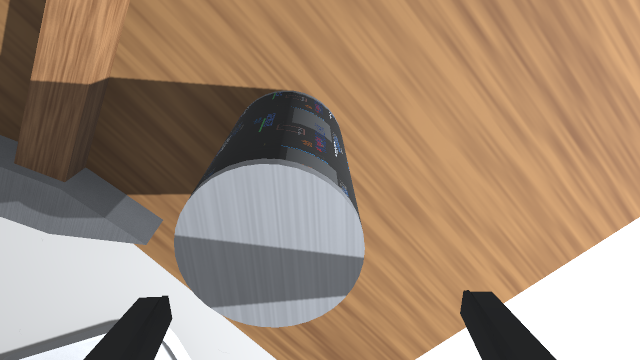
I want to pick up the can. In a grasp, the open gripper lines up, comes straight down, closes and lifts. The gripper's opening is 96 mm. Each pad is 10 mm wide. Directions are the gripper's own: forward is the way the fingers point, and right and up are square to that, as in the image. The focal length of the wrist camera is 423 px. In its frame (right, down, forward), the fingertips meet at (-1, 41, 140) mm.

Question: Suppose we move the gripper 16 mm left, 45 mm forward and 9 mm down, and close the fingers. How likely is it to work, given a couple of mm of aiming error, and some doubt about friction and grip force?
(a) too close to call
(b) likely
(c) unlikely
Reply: a
